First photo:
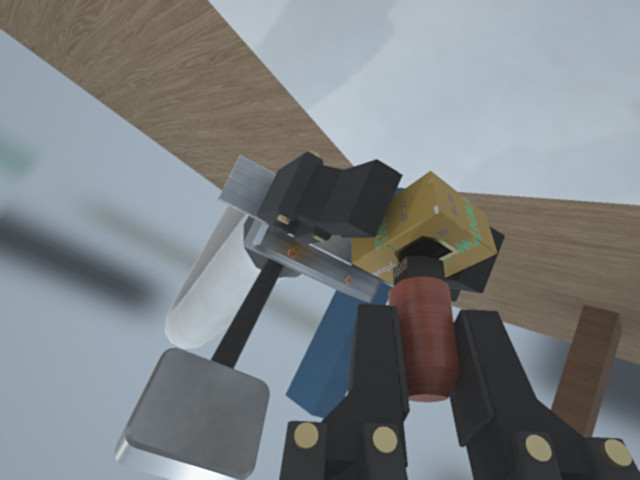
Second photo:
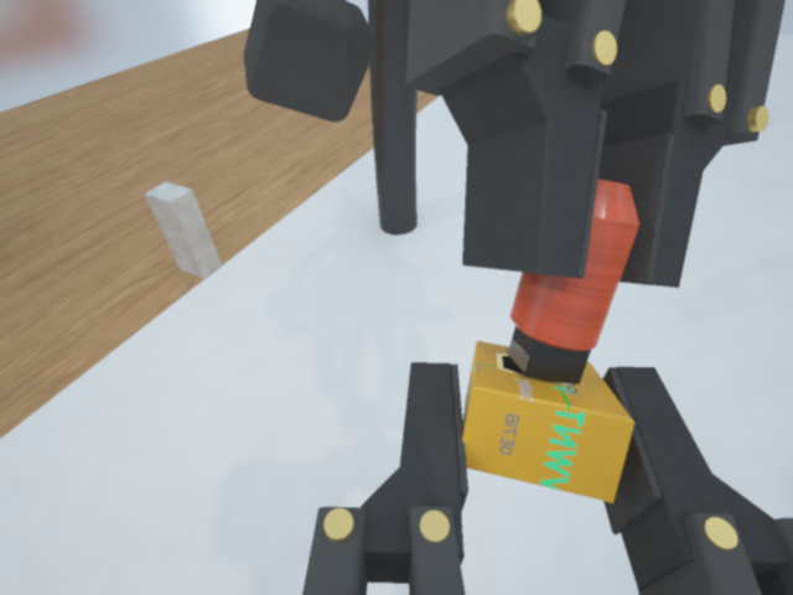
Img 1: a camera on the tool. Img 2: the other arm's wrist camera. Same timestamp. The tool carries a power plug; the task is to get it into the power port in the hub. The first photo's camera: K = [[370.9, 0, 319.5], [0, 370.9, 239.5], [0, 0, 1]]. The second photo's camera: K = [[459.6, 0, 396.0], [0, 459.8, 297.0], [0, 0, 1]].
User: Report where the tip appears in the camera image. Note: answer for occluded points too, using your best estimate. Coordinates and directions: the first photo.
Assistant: [415, 265]
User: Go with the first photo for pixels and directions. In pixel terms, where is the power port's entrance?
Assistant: [422, 253]
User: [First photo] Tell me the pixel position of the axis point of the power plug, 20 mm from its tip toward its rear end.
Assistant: [420, 329]
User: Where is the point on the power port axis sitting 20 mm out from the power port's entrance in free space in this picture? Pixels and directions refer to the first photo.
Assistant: [431, 313]
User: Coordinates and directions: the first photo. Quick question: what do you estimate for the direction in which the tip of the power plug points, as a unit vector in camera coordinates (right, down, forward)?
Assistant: [0.07, -0.85, 0.53]
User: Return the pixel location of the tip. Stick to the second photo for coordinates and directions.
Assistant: [539, 367]
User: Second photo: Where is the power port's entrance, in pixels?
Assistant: [528, 367]
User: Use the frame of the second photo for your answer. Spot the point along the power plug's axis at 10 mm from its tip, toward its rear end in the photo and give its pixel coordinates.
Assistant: [553, 322]
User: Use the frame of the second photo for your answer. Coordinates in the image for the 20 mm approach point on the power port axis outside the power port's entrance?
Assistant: [548, 276]
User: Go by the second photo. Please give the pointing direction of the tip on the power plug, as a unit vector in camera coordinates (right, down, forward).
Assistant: [-0.19, 0.94, 0.29]
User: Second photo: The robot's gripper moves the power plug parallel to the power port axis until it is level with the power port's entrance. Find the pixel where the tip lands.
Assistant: [537, 374]
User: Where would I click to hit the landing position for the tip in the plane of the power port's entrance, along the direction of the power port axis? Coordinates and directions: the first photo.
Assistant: [415, 261]
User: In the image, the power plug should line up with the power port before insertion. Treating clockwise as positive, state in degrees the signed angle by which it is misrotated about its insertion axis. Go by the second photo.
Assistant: -21°
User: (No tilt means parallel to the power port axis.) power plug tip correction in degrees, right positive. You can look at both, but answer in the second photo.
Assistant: 4
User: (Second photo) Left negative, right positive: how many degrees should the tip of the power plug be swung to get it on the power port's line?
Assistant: 4°
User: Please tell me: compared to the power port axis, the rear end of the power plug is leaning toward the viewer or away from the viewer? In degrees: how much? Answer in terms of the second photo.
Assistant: 5° toward
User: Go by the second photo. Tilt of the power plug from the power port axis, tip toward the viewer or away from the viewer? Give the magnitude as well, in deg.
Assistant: 5° away
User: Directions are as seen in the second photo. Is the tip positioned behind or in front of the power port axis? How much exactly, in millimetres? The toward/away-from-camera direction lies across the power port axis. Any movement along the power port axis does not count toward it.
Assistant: 3.8 mm in front
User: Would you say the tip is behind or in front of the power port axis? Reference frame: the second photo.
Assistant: in front
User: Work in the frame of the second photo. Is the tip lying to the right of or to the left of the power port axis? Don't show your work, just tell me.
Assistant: right
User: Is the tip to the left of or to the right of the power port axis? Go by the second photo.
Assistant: right
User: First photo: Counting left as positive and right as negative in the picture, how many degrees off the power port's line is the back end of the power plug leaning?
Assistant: 2°
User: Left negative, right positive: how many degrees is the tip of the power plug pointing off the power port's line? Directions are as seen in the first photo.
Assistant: 2°
